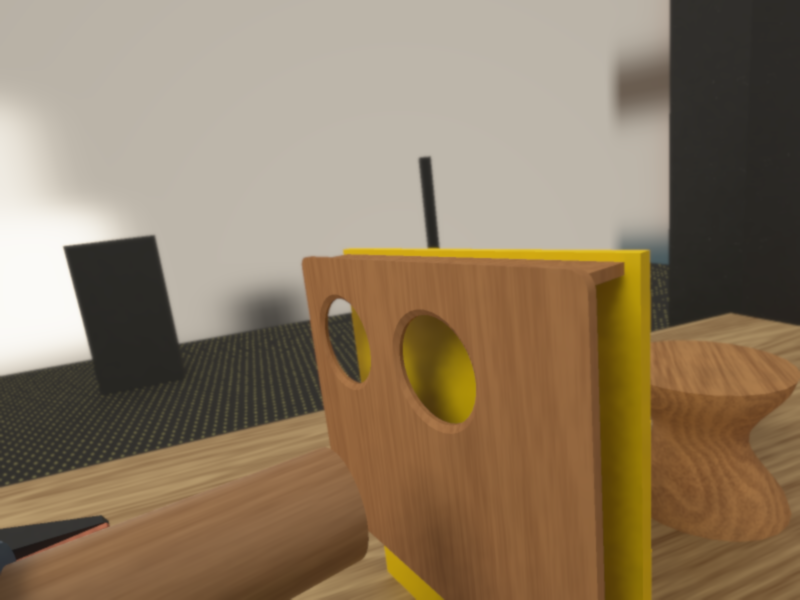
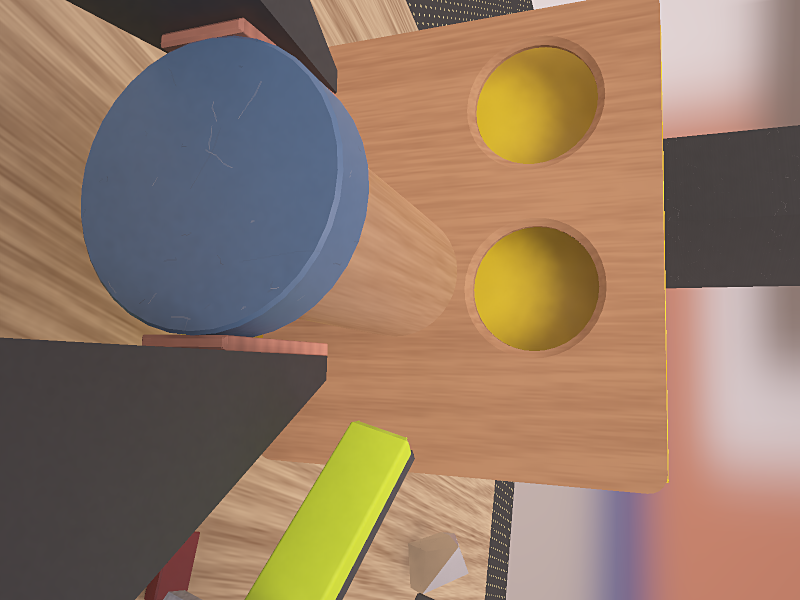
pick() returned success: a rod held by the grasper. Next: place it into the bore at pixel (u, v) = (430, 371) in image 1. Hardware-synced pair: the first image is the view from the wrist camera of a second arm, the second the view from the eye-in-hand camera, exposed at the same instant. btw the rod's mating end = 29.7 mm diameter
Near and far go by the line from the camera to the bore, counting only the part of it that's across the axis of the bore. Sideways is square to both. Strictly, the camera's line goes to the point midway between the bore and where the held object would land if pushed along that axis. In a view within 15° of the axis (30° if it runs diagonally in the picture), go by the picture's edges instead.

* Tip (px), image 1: (338, 502)
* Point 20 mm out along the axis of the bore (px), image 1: (376, 393)
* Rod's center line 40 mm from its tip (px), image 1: (175, 577)
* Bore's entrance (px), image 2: (532, 287)
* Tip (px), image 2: (395, 273)
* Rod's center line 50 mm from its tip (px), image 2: (296, 226)
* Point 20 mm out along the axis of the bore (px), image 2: (517, 277)
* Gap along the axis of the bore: 36.2 mm
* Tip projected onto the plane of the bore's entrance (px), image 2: (444, 291)
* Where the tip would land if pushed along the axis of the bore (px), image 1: (439, 448)
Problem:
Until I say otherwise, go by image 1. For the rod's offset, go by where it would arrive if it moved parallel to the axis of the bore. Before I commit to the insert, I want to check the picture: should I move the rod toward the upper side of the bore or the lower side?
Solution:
Move it toward the upper side in the picture.
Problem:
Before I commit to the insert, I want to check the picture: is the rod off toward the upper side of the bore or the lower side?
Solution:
It's off toward the lower side in the picture.
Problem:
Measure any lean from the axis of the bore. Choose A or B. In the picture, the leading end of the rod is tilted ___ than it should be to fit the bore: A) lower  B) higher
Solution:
A
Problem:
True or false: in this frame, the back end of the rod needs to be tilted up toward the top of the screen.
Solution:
False
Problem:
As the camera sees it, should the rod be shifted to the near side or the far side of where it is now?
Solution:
the near side
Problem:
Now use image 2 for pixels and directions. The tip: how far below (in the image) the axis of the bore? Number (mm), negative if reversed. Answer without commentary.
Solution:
11.1
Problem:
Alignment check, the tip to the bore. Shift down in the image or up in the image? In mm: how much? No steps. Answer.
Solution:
Up, 11.1 mm
